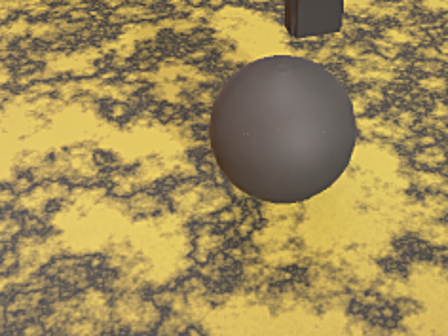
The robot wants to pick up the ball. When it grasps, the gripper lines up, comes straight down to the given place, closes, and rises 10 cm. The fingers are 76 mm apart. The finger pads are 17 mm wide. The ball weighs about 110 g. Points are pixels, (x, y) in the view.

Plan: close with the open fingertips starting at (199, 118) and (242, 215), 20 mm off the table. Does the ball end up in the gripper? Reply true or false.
false
